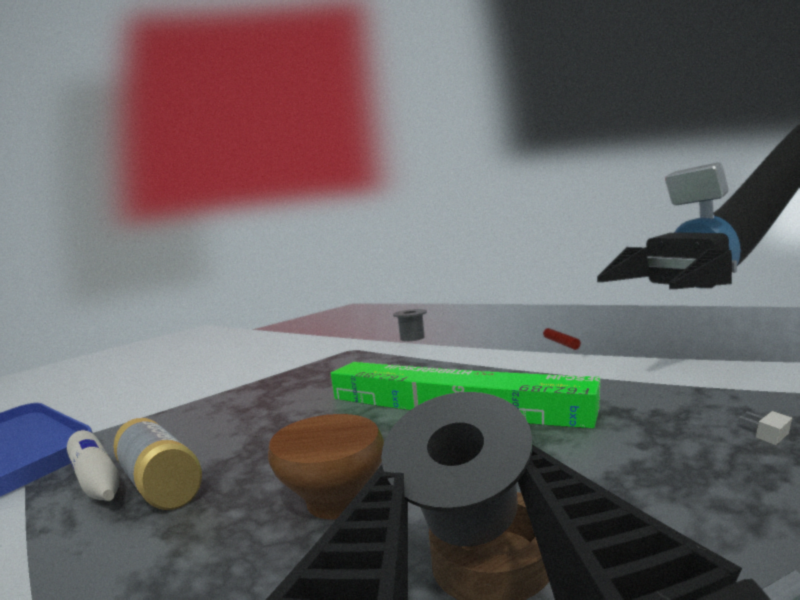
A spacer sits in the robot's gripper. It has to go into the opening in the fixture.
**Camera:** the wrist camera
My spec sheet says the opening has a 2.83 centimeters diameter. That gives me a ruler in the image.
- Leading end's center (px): [470, 505]
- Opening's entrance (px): [494, 525]
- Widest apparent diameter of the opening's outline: 88 px
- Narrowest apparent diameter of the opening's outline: 54 px
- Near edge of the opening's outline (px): [496, 555]
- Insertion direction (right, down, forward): [0.10, 0.98, 0.15]
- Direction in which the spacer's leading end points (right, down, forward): [0.24, 0.85, 0.48]
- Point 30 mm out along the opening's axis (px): [493, 446]
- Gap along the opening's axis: 11.9 mm
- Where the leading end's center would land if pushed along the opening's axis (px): [471, 535]
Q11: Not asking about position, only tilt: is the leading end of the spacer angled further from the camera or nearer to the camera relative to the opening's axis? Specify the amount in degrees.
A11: 21° further
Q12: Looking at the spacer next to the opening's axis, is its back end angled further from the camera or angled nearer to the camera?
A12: Nearer
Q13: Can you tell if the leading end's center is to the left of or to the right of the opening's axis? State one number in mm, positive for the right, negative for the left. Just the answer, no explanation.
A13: -7.2
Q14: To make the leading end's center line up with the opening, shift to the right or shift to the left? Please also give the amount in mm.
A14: 7.2 mm right
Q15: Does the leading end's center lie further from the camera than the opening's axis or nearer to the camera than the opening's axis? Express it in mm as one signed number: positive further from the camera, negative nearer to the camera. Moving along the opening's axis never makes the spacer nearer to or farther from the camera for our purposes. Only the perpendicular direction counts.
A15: -4.2
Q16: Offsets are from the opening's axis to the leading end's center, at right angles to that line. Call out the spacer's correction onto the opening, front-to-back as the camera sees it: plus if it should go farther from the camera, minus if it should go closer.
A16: +4.2 mm
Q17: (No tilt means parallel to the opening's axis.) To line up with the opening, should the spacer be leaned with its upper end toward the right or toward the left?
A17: Its upper end should be leaned toward the right.
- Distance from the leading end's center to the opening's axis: 8.3 mm
